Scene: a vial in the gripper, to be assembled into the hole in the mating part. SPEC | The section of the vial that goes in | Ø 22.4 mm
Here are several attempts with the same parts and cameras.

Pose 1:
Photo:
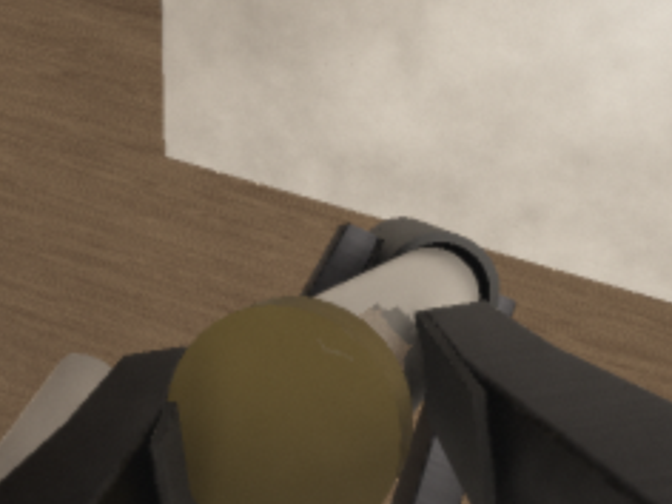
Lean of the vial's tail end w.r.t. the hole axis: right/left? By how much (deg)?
20° left
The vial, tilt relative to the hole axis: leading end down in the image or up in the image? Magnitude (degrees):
1° down
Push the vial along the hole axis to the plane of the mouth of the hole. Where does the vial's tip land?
[427, 292]

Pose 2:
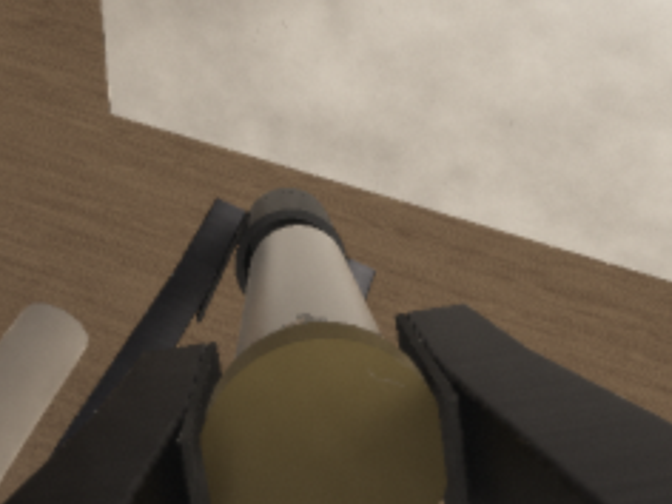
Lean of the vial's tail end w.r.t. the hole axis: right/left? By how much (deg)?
0°
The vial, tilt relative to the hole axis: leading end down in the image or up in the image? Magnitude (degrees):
0°
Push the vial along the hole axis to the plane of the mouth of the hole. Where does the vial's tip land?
[295, 258]

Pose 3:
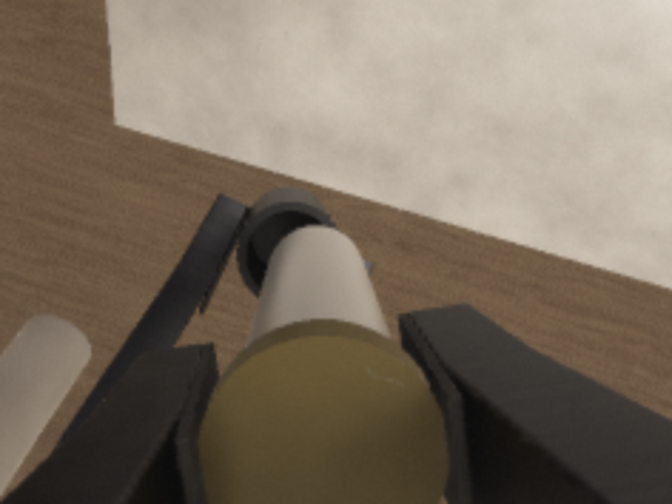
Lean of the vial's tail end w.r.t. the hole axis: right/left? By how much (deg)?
2° left
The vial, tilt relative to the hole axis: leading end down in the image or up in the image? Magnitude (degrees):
1° up
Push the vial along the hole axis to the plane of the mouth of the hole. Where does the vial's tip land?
[311, 256]

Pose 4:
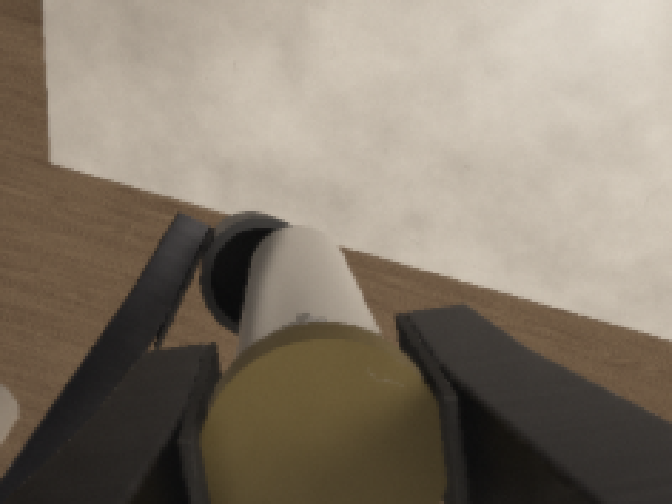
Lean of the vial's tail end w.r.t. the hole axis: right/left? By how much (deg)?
4° left
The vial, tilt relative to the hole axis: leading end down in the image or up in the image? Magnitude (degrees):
6° up
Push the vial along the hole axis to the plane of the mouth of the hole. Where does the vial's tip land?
[297, 271]

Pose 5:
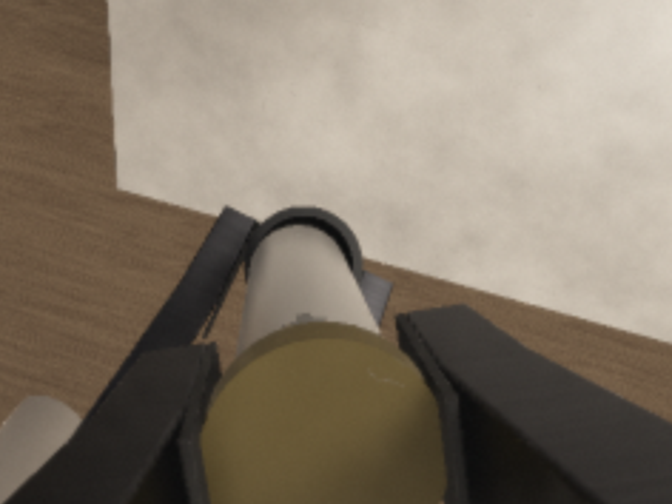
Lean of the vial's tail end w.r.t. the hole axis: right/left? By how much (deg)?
0°
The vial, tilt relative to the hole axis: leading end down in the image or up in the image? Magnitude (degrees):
8° up
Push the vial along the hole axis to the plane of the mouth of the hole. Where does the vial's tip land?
[297, 271]

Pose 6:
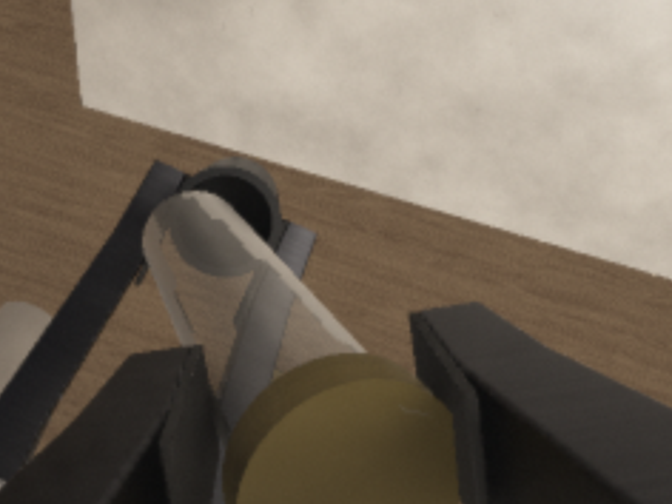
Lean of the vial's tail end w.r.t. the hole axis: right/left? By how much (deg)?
15° right
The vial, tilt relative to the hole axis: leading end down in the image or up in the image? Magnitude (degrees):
8° up
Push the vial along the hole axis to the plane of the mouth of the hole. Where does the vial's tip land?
[201, 226]

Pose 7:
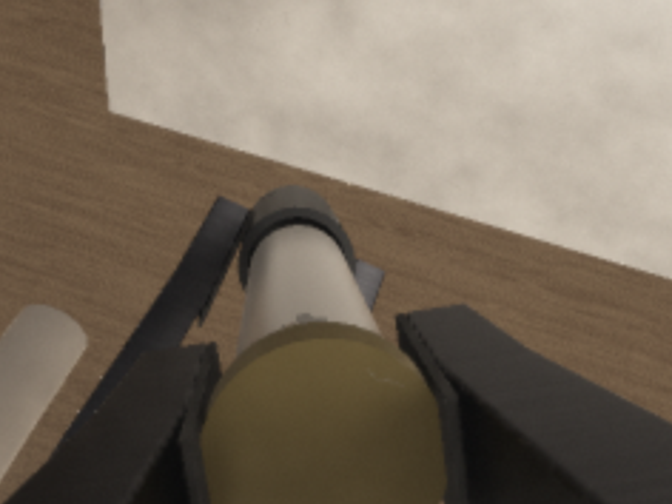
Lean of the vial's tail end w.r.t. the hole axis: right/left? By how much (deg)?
0°
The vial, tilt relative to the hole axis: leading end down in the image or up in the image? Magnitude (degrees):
0°
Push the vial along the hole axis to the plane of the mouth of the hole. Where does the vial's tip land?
[297, 265]

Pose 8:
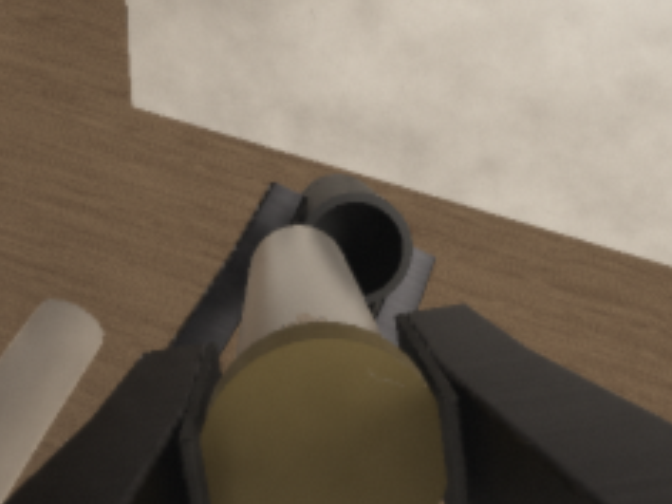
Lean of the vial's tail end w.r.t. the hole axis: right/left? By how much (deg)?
0°
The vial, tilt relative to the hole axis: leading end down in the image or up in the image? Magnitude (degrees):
0°
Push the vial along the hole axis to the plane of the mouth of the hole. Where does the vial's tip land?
[296, 263]
